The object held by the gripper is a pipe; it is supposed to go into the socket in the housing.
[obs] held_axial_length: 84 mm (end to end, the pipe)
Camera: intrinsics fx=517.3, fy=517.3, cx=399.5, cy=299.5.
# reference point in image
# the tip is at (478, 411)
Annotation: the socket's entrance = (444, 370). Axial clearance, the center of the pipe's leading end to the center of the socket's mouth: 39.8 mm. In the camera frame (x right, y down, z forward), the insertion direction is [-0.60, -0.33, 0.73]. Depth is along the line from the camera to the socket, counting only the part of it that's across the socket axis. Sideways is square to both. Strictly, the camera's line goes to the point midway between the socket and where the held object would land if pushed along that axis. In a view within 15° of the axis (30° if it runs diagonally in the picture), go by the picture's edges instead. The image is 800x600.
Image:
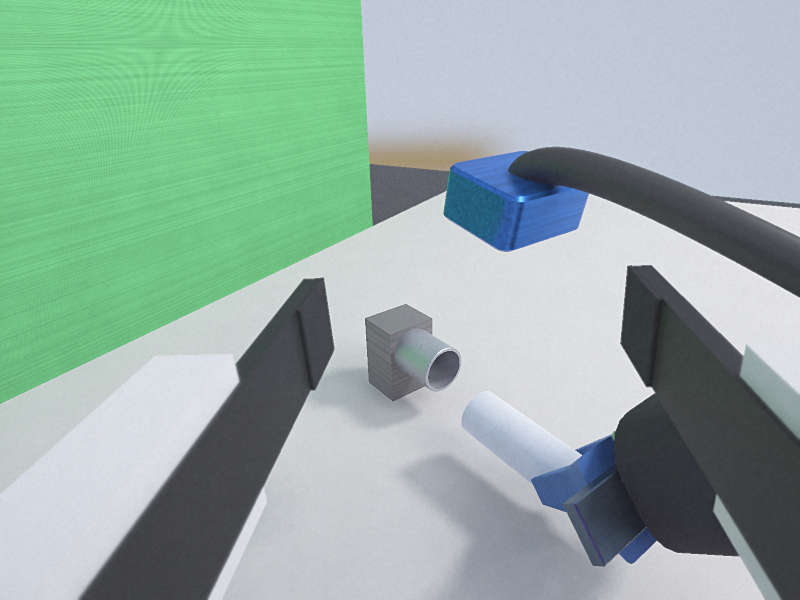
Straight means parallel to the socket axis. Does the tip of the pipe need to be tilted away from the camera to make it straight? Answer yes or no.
yes

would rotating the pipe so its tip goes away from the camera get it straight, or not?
yes

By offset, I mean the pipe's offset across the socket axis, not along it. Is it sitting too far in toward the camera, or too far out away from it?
Too far in toward the camera

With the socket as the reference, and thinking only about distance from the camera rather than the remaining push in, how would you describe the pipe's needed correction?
Further from the camera

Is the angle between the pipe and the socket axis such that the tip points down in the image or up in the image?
up
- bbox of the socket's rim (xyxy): [428, 350, 459, 388]
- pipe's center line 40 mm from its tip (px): (536, 455)
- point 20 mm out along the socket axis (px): (467, 384)
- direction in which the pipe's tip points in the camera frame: [-0.60, -0.38, 0.71]
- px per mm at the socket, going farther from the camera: 1.1
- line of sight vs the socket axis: 51.1 deg
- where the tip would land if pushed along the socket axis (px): (431, 378)
